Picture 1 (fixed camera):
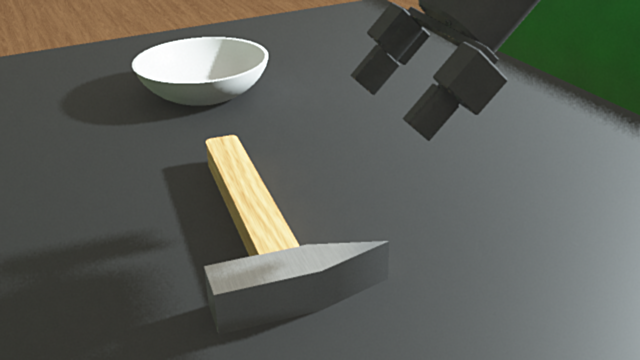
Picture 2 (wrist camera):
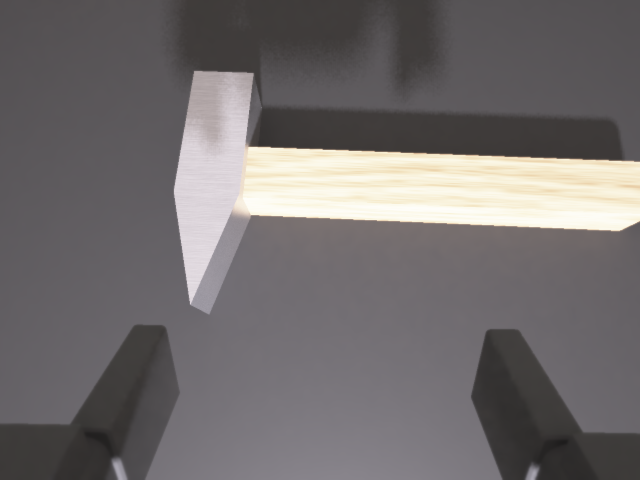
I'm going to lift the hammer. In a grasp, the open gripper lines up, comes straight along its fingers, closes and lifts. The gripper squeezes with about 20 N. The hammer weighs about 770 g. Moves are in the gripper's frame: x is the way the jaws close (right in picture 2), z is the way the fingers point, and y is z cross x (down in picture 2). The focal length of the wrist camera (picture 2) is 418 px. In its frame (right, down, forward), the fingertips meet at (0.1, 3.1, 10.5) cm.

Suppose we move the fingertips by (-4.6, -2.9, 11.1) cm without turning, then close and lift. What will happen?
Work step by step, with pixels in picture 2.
Open fingertips: (143, 137) and (310, 138)
Their height above the table: 4.2 cm
Way in: clear.
Between the pads: nothing. They close 0.6 cm short of it.
Answer: The fingers miss it, and close on air.
